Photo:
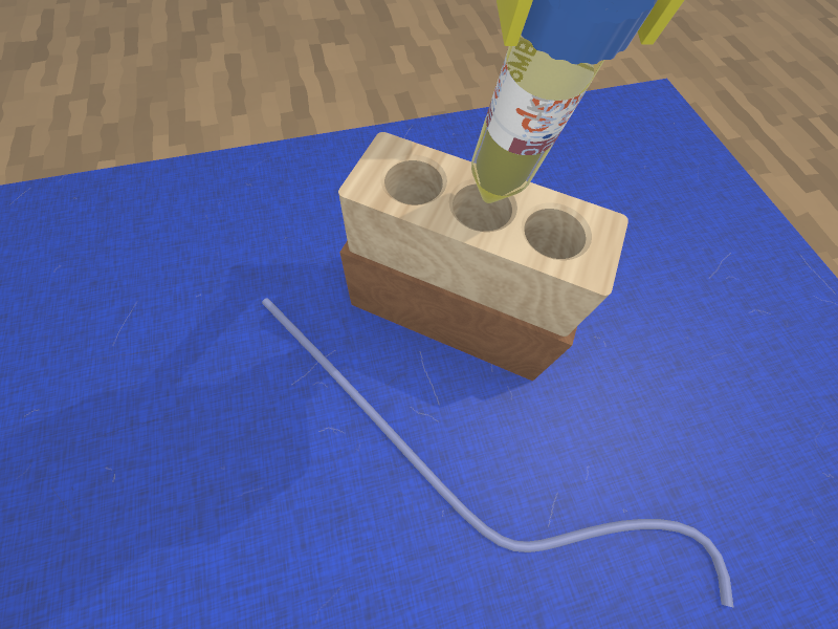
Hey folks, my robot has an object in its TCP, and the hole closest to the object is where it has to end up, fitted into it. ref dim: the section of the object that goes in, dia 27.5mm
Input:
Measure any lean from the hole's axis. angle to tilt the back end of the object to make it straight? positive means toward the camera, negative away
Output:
-10°
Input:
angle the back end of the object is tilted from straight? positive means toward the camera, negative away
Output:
+10°
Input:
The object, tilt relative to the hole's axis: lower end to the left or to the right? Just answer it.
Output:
left
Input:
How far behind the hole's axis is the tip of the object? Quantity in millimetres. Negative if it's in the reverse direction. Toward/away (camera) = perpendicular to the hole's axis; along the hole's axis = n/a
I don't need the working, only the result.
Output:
4
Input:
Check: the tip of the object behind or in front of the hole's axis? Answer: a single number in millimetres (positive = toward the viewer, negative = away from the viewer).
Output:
-4
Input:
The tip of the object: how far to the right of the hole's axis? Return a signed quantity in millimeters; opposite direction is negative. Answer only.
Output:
2
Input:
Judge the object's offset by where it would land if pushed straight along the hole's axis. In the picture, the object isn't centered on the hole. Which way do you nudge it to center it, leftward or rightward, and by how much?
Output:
Leftward, 2 mm
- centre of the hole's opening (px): (483, 204)
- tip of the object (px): (488, 197)
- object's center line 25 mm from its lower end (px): (502, 167)
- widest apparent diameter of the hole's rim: 61 px
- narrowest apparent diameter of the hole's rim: 47 px
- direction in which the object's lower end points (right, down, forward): [-0.06, 0.28, 0.96]
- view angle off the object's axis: 33 degrees
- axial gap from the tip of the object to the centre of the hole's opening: 2 mm
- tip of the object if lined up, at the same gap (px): (483, 201)
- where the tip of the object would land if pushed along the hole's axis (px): (488, 199)
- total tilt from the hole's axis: 11 degrees
